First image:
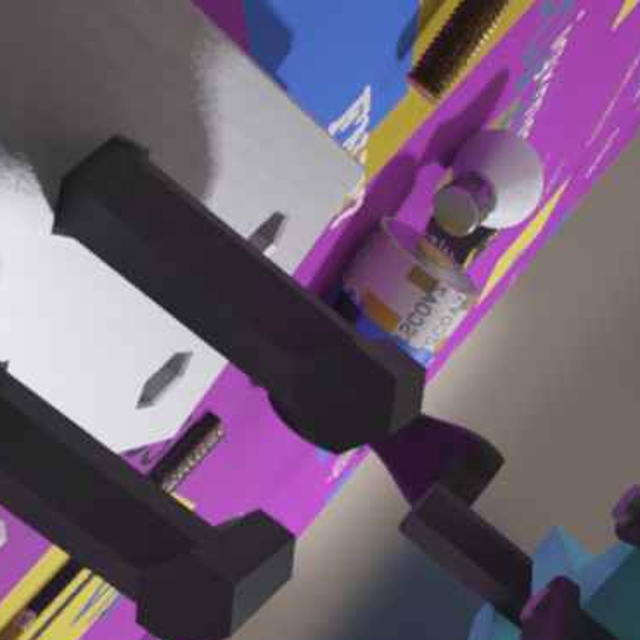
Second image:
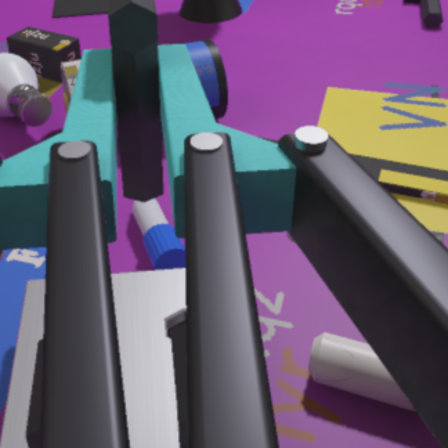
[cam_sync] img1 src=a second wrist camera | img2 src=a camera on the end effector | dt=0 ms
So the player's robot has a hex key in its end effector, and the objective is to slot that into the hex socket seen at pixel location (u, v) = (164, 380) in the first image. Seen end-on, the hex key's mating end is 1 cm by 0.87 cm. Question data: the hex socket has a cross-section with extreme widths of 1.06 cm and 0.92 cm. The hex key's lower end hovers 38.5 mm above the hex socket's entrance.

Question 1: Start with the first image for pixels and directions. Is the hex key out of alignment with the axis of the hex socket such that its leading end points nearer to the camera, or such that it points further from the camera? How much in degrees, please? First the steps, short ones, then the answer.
If it were straight, the hex key would be seen about 91° from end-on
It's seen about 91° from end-on
Its rear end leans 91 - 91 = 0°
Answer: 0°
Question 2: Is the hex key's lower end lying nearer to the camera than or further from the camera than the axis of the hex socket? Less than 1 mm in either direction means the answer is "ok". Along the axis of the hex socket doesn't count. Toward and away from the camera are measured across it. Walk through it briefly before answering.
The first image: leading end at (416, 503), hex socket at (164, 380)
The second image: leading end at (143, 190), hex socket at (185, 326)
Let g be the gap along the axis, d the offset away from the first image's camera, and s the offset downward in the first image
s ≈ -8.4 mm
In the first image it looks 37.2 mm out along the axis: 0.96 g + 0.29 d + 0.01 s = 37.2
In the second image it looks 28.3 mm out along the axis: 0.67 g + 0.72 d - 0.18 s = 28.3
Solving: g = 38.4 mm, d = 1.5 mm
Answer: Further
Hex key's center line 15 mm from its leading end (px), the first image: (491, 565)
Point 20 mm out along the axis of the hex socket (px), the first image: (279, 469)
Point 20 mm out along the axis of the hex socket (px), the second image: (182, 264)
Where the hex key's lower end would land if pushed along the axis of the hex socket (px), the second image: (153, 316)
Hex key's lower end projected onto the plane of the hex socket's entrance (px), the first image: (206, 337)
